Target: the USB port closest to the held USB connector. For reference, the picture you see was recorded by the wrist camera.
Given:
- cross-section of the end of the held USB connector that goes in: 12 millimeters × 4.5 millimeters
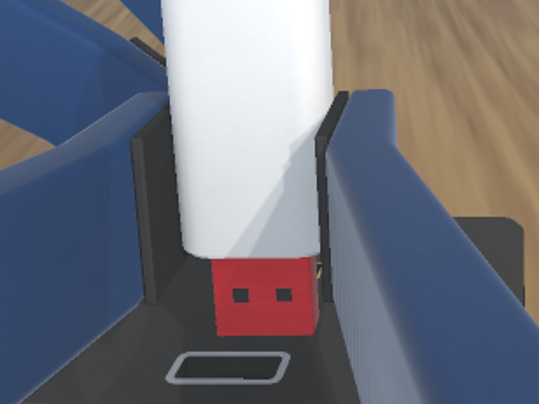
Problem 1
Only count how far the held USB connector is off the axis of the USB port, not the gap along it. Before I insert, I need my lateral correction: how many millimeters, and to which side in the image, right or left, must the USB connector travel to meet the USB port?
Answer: 5.2 mm, left
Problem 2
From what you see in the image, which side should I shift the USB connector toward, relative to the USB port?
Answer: The left
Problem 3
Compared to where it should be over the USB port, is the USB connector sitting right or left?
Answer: right
